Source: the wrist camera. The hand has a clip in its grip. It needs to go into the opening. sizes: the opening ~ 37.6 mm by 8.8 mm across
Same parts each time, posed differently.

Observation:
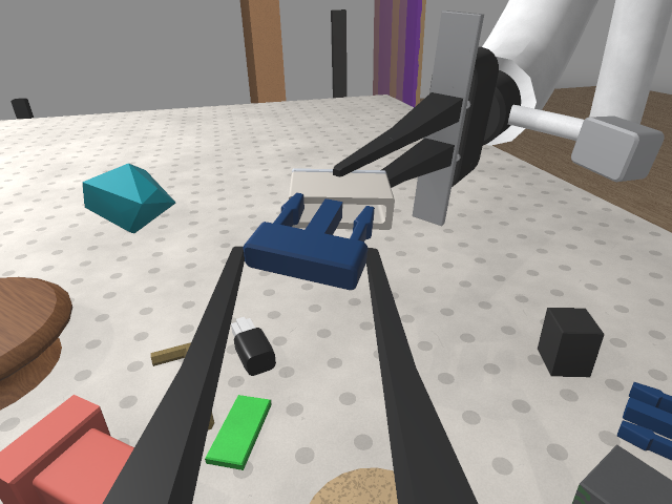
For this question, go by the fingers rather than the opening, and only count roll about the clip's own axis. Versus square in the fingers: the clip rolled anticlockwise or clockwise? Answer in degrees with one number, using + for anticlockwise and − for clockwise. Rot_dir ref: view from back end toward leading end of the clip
1
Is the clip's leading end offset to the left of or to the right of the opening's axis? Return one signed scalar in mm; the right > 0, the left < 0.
-2.8
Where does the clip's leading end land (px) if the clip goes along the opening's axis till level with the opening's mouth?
(333, 201)
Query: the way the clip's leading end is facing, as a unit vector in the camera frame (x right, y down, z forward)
[0.30, -0.57, 0.76]
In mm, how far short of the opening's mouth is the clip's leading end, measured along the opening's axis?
5.7 mm

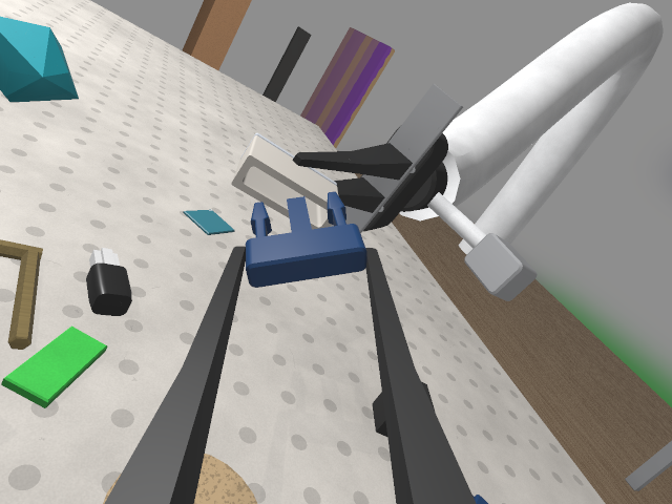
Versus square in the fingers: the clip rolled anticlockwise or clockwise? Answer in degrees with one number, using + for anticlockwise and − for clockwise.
6
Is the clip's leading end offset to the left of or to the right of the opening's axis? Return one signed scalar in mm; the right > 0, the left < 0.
3.9
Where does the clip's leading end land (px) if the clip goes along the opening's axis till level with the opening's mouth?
(296, 201)
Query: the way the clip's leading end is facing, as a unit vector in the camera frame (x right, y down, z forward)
[-0.16, -0.61, 0.78]
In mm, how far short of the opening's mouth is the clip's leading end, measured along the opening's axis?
3.6 mm

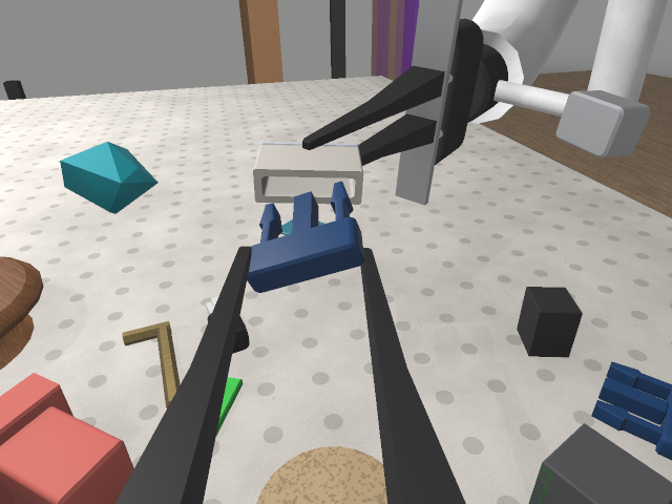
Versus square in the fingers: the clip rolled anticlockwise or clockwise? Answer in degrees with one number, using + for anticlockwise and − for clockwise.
22
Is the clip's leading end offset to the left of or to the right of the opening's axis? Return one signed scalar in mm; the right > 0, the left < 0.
-0.6
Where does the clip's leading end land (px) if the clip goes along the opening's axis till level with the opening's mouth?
(306, 195)
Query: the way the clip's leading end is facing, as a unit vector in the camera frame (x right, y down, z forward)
[-0.03, -0.67, 0.74]
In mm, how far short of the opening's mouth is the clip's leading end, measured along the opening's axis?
4.8 mm

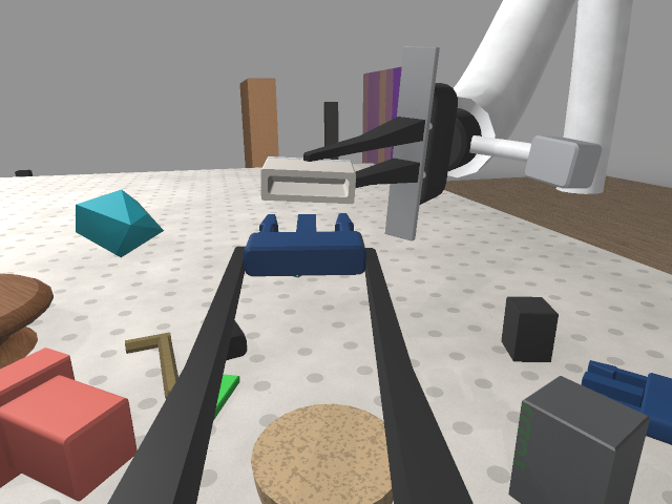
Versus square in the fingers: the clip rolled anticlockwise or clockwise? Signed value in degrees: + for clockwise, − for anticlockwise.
-2
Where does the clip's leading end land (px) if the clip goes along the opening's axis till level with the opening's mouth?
(308, 202)
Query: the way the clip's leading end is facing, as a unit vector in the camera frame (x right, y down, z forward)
[-0.04, -0.38, 0.92]
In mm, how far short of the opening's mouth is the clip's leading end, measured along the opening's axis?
Unclear when looking along the axis: probably 12 to 34 mm. A side view would help.

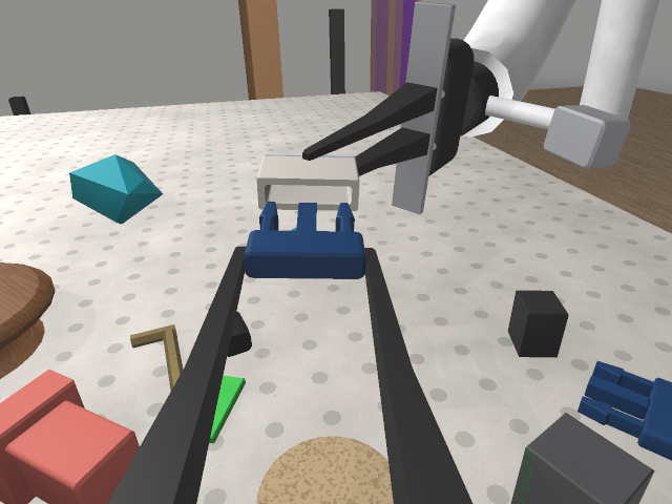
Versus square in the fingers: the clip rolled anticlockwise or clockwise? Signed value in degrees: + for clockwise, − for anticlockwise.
0
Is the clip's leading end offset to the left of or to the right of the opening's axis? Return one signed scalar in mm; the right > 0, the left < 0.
0.0
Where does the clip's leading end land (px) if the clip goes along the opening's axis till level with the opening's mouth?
(308, 194)
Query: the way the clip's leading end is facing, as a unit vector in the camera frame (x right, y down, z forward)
[-0.03, -0.54, 0.84]
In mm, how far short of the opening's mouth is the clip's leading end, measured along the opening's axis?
14.6 mm

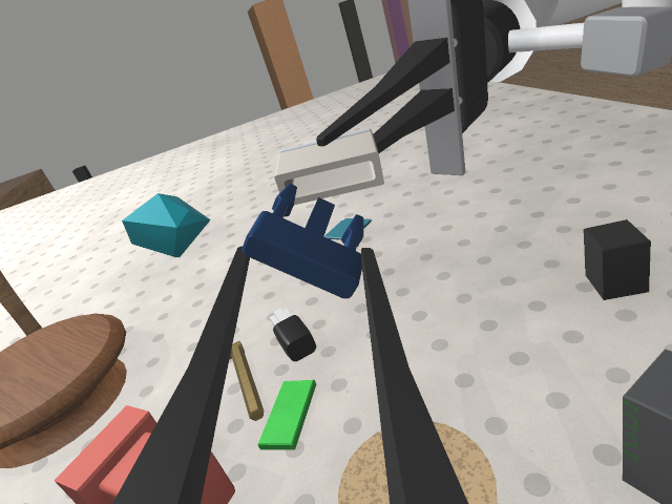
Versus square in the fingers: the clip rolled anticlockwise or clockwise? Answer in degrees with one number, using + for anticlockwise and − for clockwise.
-21
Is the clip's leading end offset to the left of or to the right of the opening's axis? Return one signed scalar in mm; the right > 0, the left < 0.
-2.9
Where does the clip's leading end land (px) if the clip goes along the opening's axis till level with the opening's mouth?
(323, 195)
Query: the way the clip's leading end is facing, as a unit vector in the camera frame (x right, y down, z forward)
[0.17, -0.58, 0.80]
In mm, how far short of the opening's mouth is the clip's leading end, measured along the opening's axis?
10.8 mm

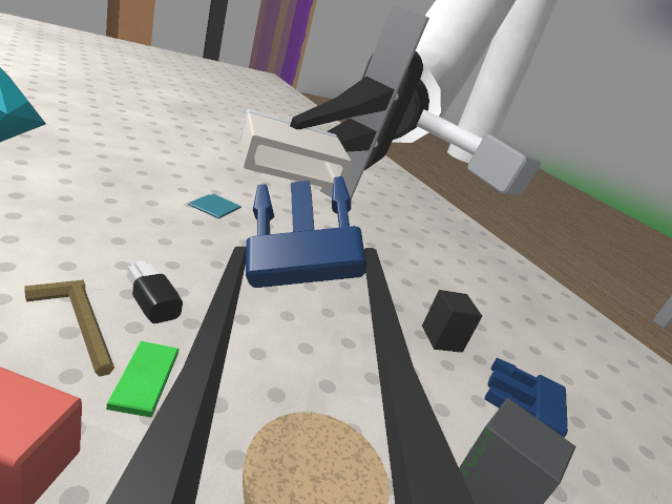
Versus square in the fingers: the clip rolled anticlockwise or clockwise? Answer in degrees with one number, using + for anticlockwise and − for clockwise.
5
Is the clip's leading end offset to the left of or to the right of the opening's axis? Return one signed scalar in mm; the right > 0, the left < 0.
-2.4
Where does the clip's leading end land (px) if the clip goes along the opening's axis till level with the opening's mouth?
(294, 167)
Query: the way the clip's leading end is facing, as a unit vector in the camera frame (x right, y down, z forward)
[-0.09, -0.82, 0.56]
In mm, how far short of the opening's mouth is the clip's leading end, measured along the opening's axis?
17.3 mm

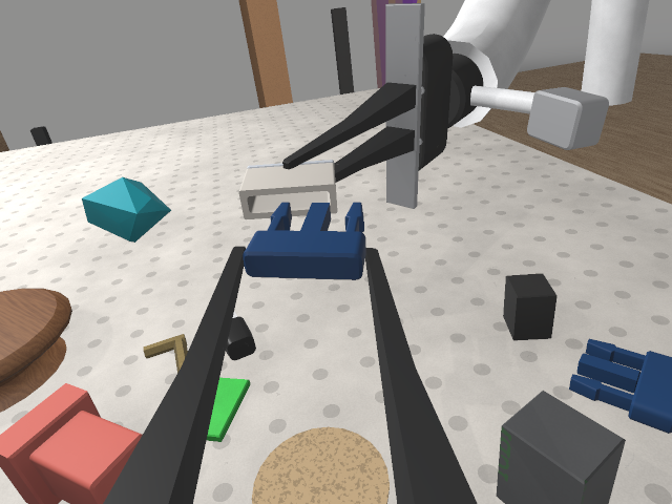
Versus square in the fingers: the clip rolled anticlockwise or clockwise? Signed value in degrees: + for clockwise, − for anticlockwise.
-6
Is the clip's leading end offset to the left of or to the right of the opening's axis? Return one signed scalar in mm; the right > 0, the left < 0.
14.2
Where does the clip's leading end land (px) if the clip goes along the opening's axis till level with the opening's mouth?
(321, 185)
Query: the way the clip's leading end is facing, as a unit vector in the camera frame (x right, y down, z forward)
[0.14, -0.54, 0.83]
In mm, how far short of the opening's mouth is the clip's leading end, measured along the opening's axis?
23.8 mm
